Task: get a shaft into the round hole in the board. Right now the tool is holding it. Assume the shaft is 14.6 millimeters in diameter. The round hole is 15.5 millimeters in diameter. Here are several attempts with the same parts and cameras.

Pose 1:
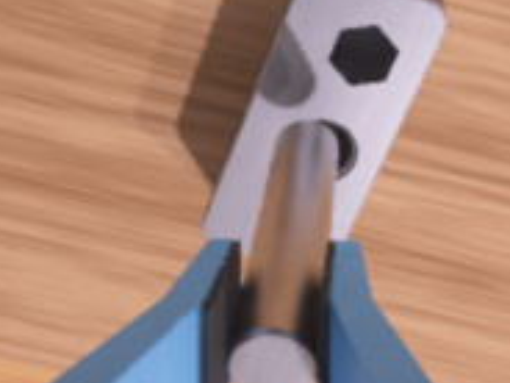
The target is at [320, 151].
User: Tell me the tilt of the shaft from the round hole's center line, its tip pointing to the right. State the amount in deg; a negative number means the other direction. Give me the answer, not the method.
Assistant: 0

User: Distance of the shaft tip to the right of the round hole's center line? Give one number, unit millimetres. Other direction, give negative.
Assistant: -4

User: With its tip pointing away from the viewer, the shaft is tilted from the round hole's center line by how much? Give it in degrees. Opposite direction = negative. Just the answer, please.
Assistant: 0

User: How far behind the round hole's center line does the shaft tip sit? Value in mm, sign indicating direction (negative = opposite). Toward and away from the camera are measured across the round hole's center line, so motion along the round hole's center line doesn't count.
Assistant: -7

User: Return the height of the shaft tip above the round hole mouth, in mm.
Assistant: 10

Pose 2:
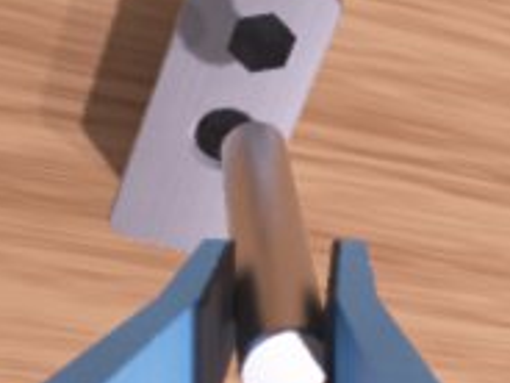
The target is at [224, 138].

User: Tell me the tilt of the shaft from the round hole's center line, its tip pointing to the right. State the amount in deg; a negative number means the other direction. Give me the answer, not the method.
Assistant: -8

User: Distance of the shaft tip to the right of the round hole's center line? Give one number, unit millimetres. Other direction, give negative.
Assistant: 7

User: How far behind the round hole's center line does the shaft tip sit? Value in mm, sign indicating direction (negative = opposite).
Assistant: -10

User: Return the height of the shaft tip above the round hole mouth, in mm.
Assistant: 17

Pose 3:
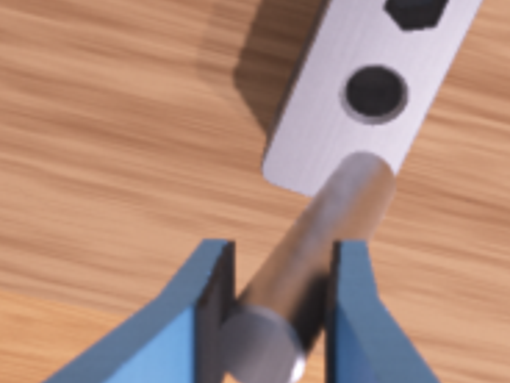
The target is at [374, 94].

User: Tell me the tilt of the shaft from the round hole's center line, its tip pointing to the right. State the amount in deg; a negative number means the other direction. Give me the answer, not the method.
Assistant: 17

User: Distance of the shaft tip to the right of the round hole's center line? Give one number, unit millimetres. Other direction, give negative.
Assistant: -2

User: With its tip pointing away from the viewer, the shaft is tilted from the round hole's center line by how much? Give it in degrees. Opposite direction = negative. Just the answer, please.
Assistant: 11

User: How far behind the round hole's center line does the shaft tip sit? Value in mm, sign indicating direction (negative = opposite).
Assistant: 6

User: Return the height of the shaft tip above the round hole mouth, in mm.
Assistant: 28

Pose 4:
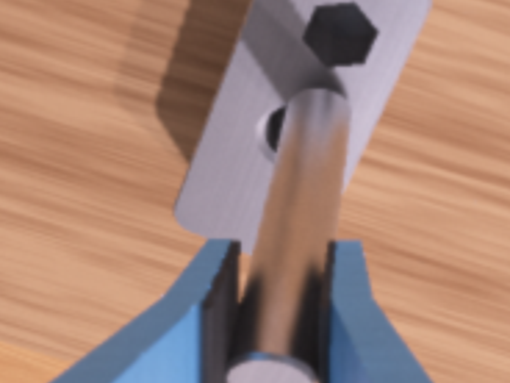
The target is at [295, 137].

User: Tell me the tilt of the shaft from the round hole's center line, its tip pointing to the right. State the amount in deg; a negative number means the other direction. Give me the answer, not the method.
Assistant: -5

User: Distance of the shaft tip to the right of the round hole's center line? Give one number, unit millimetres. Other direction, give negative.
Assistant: 3

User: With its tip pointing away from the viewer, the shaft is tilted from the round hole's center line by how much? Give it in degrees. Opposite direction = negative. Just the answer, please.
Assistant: -12

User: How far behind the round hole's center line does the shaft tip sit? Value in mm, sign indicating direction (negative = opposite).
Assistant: -10

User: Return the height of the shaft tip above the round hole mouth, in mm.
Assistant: 2

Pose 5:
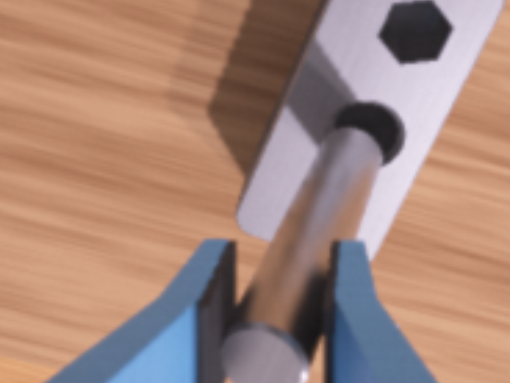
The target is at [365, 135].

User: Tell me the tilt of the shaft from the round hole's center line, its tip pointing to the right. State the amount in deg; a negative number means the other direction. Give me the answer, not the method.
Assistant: 12

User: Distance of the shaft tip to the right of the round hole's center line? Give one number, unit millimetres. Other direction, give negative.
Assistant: -3

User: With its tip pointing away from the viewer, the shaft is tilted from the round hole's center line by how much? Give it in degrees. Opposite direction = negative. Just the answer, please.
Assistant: 0

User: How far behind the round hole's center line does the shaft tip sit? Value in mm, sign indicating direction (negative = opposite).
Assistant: 3

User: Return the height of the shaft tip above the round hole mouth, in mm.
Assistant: 3

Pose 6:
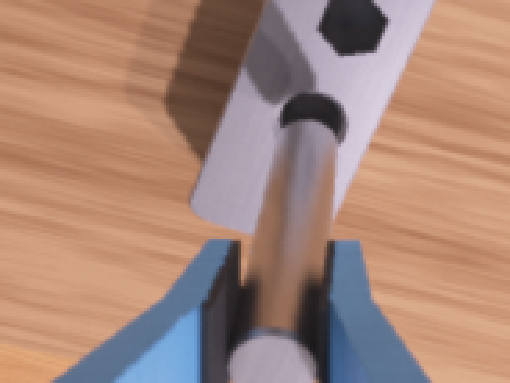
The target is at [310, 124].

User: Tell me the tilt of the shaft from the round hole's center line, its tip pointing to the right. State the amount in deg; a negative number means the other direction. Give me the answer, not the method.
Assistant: 0

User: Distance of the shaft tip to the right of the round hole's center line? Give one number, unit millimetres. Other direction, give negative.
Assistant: 0

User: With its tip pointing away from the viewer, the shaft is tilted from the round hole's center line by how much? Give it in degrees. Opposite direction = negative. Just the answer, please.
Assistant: 0

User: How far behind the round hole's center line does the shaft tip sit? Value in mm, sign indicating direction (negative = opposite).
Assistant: 0

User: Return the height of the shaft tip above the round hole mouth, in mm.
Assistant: 9

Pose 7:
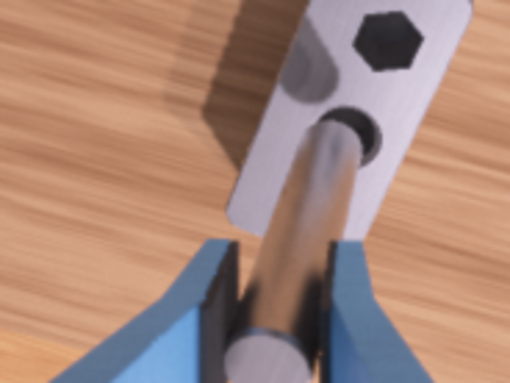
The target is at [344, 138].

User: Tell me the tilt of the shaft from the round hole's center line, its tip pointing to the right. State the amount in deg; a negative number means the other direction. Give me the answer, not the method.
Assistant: 3

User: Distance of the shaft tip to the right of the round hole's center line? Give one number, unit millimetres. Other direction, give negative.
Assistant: -3

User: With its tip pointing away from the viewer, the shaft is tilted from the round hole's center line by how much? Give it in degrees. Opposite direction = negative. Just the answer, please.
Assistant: -1

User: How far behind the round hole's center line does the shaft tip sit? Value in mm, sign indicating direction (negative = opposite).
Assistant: -4

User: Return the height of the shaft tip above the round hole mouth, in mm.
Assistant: 10

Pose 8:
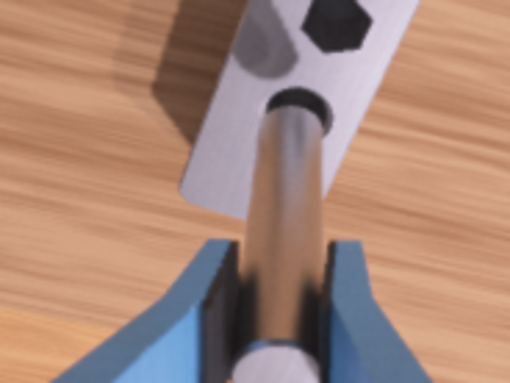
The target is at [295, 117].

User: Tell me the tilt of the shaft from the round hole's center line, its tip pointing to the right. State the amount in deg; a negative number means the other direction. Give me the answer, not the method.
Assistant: -4

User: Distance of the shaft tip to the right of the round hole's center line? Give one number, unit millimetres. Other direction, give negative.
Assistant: -1

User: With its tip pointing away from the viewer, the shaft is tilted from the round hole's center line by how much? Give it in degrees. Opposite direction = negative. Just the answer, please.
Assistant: 1

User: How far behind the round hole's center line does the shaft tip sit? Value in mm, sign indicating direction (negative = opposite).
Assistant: -5

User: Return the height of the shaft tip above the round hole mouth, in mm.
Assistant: 11
